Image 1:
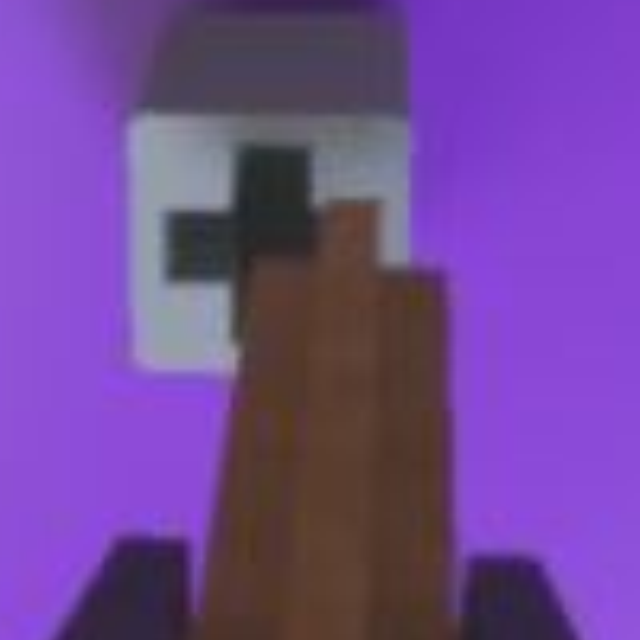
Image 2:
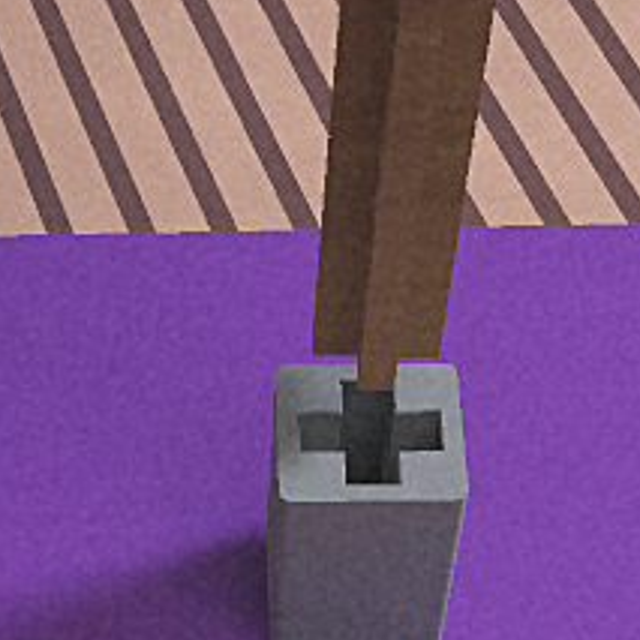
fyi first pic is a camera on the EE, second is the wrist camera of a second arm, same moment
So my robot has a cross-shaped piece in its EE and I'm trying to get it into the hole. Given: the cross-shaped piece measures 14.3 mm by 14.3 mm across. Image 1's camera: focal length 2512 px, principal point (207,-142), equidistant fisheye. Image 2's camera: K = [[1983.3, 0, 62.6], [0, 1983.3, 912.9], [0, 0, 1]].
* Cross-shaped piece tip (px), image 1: (349,288)
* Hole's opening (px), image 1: (270,247)
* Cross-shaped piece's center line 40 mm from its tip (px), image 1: (332,546)
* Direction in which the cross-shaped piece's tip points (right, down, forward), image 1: [0.08, -0.22, 0.97]
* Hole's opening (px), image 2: (369,430)
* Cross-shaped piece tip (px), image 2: (375,343)
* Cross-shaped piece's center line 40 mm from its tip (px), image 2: (412,34)
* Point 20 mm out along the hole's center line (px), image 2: (385,297)
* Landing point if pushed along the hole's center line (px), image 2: (369,391)
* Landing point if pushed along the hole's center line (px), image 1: (351,251)
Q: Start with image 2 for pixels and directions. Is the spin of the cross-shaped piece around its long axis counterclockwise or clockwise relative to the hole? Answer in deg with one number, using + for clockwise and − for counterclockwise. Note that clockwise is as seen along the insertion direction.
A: +2.4
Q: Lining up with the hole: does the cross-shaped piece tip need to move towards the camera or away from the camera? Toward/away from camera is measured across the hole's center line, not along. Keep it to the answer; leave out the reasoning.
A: Towards
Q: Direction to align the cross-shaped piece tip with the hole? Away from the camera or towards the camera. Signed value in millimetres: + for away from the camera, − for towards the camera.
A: -6.2
